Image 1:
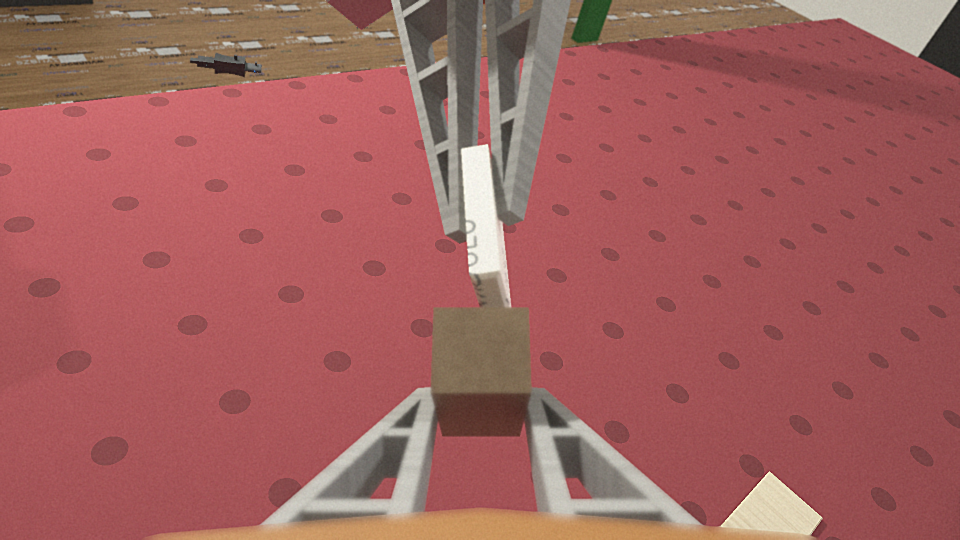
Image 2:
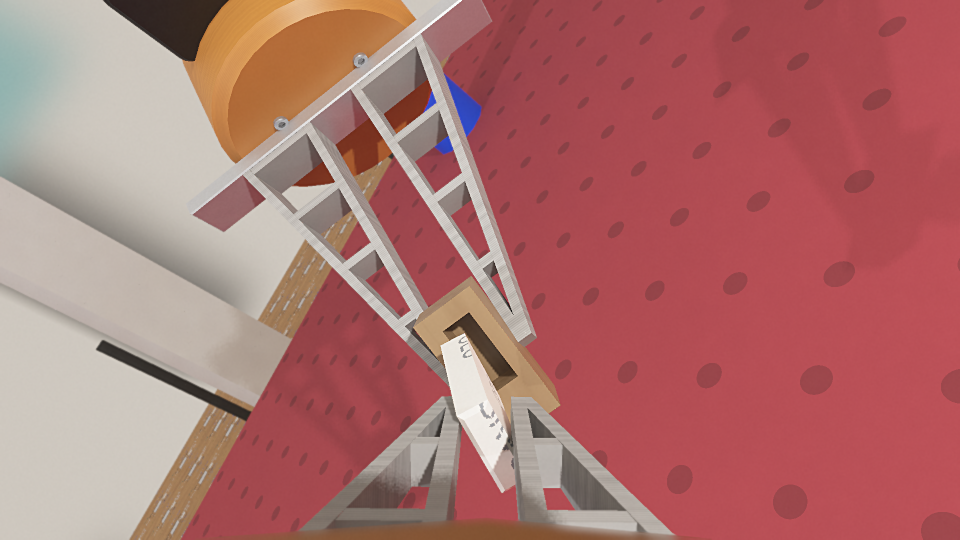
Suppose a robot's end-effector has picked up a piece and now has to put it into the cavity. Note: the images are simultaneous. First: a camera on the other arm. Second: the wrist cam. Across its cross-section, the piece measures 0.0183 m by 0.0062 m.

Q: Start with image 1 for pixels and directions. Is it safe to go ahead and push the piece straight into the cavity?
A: No. Tilt the piece's back end 4 degrees right and 10 degrees closer to the camera, pivoting on its leading end. Turn it 10 degrees counterclockwise, as seen from its back end. Shift the piece 3 mm left. Then slide it straight in.
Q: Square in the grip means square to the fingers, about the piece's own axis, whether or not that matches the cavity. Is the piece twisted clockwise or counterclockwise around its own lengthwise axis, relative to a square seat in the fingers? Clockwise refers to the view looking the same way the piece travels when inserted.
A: Counterclockwise
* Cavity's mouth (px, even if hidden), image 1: (478, 335)
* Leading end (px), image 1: (492, 300)
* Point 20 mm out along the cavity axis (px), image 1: (478, 248)
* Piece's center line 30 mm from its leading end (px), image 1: (483, 193)
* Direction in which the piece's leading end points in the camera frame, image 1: [0.06, 0.82, -0.57]
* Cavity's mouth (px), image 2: (480, 353)
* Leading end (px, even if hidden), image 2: (470, 369)
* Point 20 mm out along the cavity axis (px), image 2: (479, 379)
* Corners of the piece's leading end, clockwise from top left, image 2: (445, 345), (462, 336), (493, 393), (477, 401)
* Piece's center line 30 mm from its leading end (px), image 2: (489, 430)
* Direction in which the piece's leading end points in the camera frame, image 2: [-0.14, -0.24, 0.96]
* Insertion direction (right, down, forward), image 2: [0.01, -0.15, 0.99]
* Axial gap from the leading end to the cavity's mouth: 8 mm
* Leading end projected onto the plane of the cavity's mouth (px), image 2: (470, 360)
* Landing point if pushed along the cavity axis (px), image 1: (492, 335)
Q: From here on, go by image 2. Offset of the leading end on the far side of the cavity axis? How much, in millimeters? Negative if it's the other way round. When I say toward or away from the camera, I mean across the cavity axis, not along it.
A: 2
